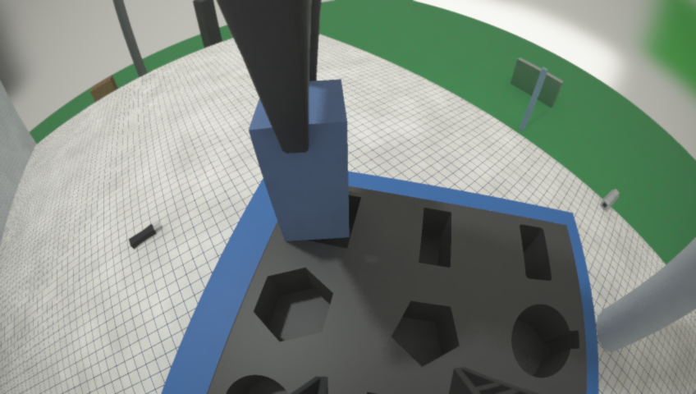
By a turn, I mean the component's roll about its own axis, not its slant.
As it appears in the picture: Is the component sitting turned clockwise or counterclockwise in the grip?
Counterclockwise

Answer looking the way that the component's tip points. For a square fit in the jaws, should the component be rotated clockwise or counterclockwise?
Clockwise
